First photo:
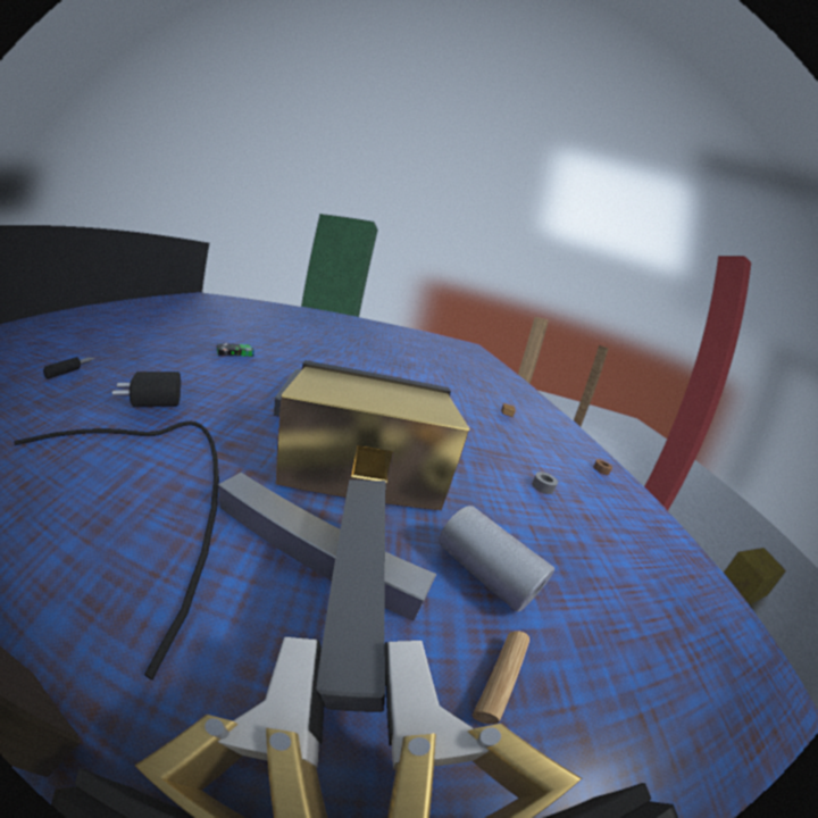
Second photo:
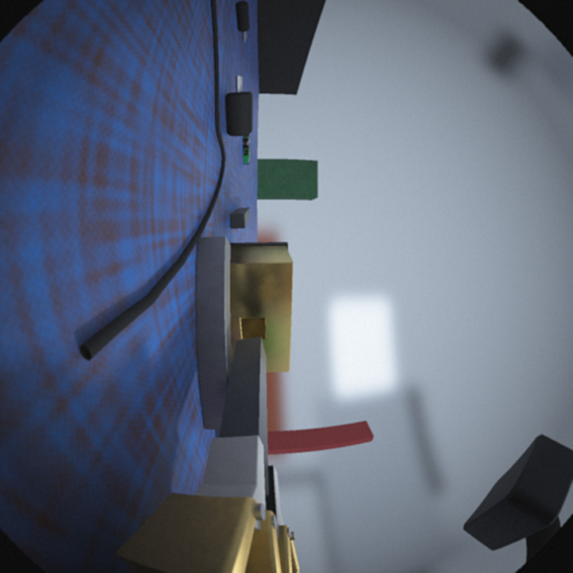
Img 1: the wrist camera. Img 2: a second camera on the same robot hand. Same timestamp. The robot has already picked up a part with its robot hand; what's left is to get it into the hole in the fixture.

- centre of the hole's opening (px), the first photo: (372, 464)
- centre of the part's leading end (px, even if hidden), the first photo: (367, 493)
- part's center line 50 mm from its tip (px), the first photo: (360, 575)
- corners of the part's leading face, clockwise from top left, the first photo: (351, 480), (383, 481), (383, 506), (352, 505)
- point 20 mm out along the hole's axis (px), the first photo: (372, 484)
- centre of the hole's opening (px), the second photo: (253, 329)
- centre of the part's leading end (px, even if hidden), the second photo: (251, 347)
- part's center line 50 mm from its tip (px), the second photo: (247, 402)
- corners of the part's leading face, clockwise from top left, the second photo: (238, 340), (260, 337), (264, 354), (243, 357)
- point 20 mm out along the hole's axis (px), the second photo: (252, 343)
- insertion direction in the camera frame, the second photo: [-0.07, -0.36, 0.93]
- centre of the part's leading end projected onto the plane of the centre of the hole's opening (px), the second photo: (253, 326)
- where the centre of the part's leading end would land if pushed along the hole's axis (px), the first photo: (368, 463)
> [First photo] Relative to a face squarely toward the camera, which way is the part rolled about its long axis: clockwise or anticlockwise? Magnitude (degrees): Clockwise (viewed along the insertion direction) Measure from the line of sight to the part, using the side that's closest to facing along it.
anticlockwise, 5 degrees
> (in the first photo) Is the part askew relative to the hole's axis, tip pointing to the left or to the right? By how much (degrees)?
right, 2 degrees
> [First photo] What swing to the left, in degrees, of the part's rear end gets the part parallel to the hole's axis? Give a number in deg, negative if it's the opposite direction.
-2
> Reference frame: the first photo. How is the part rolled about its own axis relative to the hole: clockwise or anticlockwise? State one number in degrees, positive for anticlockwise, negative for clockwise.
10
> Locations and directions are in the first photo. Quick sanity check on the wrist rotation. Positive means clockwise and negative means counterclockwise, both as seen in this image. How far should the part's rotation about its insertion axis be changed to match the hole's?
10°
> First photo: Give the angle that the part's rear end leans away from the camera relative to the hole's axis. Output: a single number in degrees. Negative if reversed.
0
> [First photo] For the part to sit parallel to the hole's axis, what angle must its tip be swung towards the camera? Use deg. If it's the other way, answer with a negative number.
0
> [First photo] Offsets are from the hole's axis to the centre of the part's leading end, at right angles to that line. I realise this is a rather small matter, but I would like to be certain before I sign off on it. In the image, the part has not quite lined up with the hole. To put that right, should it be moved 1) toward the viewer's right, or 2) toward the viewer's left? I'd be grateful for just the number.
1
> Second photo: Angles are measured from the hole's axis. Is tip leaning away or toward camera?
away
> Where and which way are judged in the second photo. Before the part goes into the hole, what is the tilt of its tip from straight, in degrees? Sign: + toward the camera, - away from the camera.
-2°
